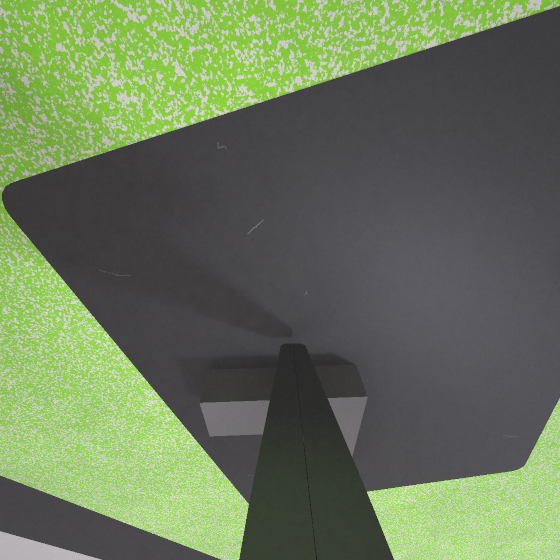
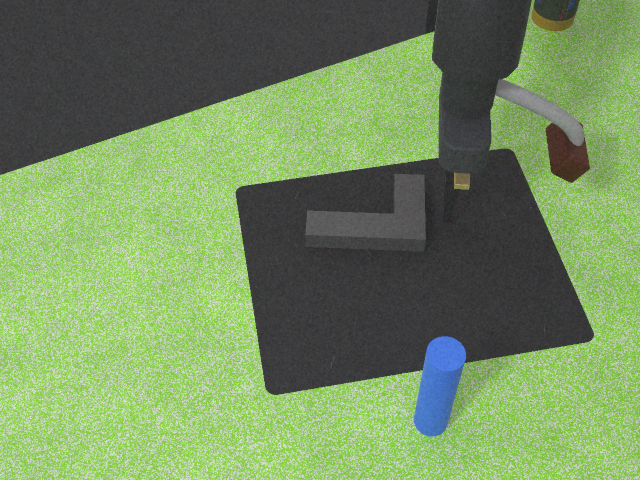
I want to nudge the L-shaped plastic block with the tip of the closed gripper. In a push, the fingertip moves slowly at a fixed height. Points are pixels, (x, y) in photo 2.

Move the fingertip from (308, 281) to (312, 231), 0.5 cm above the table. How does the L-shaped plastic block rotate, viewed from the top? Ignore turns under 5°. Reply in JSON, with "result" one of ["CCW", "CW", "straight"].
{"result": "CW"}
